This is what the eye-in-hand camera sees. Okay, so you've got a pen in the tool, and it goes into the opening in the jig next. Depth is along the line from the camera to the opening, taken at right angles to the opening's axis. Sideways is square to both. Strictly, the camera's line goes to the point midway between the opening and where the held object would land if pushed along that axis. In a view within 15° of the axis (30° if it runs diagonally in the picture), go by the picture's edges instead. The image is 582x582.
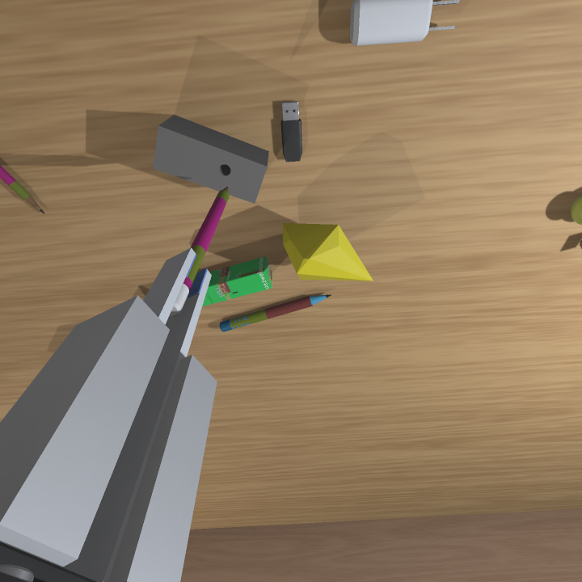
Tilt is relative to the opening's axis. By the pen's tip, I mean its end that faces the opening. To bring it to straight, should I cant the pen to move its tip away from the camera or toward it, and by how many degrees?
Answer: Tip toward the camera, 2°
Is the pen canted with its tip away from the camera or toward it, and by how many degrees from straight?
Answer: Tip away from the camera, 2°
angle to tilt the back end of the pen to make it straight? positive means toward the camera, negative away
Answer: -2°
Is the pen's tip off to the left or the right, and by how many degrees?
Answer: The right, 2°
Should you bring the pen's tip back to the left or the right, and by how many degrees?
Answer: The left, 2°
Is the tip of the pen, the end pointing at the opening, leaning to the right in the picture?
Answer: Yes
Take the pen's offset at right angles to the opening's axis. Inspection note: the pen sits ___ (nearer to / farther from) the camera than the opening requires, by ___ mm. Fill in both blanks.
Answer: Farther from, 3 mm
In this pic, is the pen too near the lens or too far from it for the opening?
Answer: Too far
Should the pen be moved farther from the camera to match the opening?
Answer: No
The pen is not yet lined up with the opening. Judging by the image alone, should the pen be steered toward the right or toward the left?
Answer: Toward the left
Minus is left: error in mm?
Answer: 6 mm
